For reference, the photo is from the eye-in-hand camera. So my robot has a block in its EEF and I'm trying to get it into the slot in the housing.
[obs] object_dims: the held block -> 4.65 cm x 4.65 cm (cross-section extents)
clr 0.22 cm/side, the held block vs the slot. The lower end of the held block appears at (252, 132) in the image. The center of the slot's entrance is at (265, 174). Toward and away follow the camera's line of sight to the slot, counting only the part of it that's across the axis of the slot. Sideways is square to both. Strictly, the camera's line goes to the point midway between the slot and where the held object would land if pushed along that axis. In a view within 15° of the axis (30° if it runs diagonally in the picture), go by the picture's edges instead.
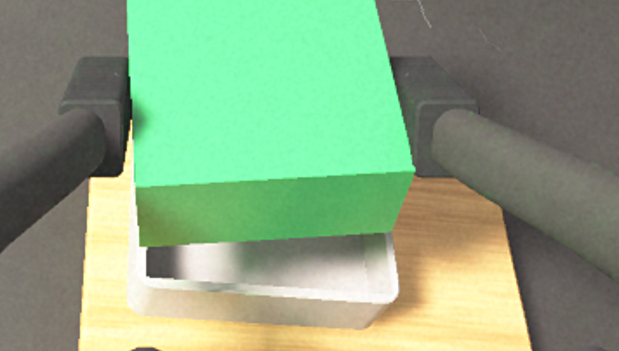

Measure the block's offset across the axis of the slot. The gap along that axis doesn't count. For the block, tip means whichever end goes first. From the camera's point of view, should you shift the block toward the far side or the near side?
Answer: The far side
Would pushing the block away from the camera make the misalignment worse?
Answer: No
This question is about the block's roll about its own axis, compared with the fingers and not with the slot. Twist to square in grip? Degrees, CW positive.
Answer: +4°
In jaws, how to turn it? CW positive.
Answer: +4°
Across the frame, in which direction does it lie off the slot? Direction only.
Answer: left
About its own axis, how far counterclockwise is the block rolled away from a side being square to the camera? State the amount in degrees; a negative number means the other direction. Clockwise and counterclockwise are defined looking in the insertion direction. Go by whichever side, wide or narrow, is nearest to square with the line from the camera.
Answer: 12
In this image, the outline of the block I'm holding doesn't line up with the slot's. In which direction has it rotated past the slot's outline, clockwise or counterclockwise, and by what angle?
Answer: Counterclockwise, 4°.
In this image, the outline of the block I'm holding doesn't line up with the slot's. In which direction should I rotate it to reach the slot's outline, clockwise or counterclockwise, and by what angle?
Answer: Clockwise, 4°.
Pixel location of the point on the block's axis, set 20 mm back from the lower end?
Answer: (258, 74)
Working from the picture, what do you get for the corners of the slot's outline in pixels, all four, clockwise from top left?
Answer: (150, 66), (364, 88), (392, 294), (145, 277)
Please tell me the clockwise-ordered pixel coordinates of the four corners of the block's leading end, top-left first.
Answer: (131, 45), (348, 33), (391, 232), (139, 247)
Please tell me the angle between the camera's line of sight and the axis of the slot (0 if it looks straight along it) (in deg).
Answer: 32 deg
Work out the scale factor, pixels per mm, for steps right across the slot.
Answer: 4.7
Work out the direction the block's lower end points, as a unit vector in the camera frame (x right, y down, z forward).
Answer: [0.00, 0.60, 0.80]
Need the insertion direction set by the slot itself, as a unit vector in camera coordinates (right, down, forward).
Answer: [-0.17, 0.58, 0.79]
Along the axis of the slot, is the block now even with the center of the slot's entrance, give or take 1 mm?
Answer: No
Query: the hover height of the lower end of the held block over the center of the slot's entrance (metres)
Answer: 0.019 m
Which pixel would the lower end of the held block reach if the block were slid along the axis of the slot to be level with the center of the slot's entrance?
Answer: (232, 177)
